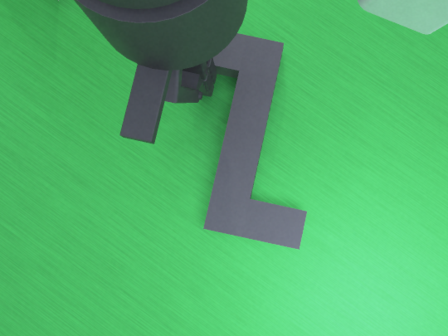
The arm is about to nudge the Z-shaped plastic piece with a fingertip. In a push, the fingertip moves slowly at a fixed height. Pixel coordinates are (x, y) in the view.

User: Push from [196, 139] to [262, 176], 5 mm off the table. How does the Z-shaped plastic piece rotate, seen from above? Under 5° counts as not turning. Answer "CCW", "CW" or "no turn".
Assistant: CCW
